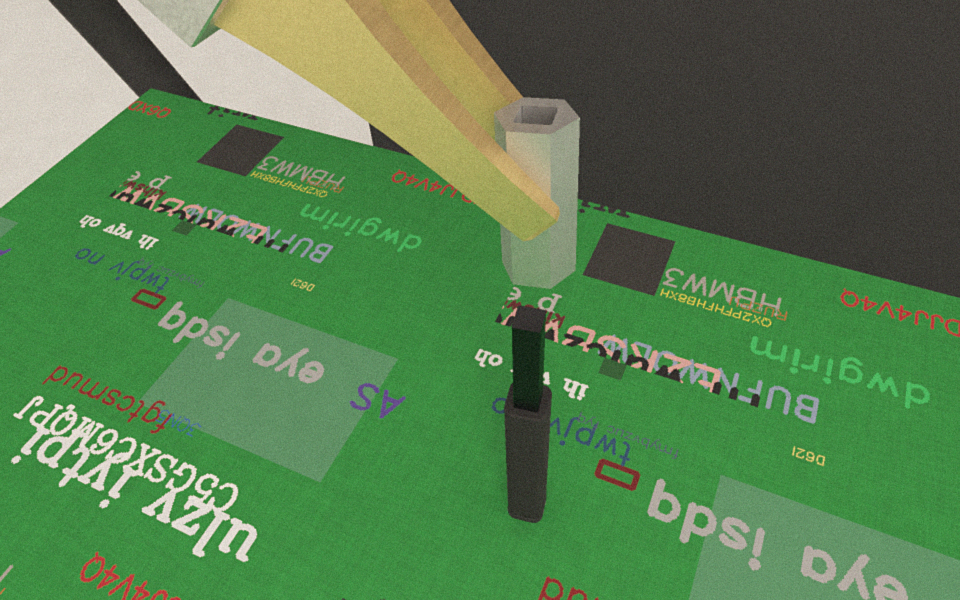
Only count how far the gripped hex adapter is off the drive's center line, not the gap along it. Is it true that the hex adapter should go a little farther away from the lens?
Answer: No
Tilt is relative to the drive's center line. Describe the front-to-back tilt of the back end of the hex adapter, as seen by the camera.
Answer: Leaning away from the camera
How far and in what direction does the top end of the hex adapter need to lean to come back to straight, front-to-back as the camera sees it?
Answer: 9° toward the camera
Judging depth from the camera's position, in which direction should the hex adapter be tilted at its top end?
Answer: Toward the camera's position
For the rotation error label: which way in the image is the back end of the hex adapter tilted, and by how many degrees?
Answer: Left, 2°
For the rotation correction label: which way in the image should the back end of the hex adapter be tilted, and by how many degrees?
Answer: Right, 2°
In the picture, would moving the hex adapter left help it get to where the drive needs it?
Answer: Yes
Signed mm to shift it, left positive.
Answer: 2.6 mm
